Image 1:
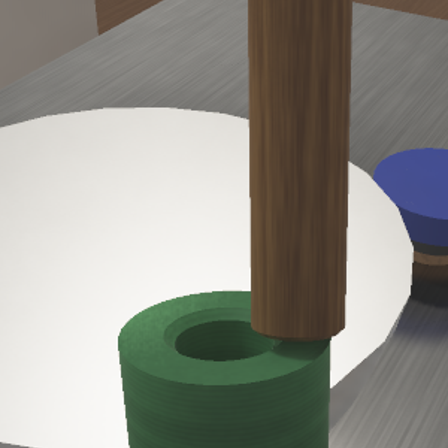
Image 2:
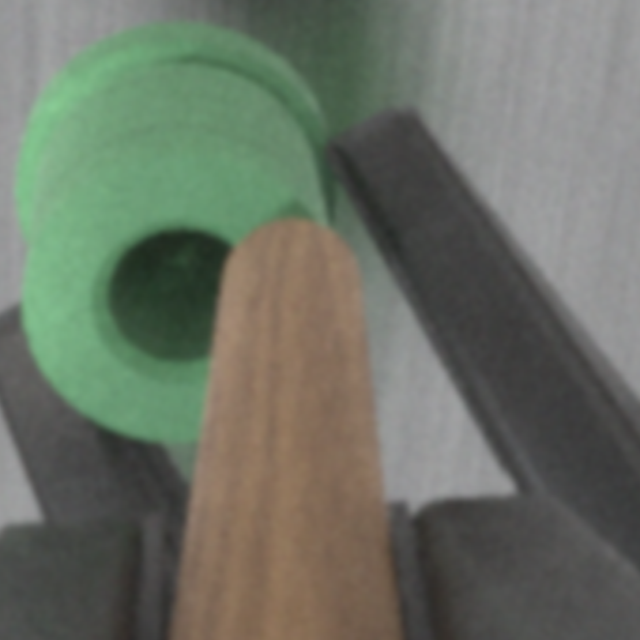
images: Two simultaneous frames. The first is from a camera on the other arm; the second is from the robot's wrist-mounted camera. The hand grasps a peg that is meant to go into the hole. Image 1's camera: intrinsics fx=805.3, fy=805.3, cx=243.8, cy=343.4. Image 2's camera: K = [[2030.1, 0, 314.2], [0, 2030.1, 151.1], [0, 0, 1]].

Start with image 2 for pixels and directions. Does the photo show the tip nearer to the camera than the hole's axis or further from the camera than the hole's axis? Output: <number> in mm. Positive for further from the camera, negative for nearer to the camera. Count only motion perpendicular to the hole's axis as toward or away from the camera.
-0.9
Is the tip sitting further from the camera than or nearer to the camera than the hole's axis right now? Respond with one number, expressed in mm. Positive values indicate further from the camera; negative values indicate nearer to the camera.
-0.9
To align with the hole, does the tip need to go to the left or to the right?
left
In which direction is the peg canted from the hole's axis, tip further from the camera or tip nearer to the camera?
further
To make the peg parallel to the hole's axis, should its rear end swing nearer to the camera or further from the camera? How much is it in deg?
further, 11°
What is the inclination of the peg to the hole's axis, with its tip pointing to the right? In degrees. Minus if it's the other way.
3
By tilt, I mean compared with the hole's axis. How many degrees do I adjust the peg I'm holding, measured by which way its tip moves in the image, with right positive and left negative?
-3°
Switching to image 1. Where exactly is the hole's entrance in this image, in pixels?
(224, 332)
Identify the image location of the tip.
(298, 330)
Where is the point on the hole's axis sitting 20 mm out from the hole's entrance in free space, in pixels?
(215, 124)
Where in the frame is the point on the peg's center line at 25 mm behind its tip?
(299, 51)
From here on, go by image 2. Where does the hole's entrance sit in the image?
(182, 302)
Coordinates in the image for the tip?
(292, 284)
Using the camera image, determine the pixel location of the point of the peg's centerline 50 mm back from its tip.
(287, 595)
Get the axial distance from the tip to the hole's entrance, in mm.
0.9 mm
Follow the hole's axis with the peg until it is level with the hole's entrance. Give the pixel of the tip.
(291, 278)
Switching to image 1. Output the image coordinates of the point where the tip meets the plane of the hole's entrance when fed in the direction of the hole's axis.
(297, 338)
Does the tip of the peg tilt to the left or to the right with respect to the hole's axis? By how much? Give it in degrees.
left, 1°
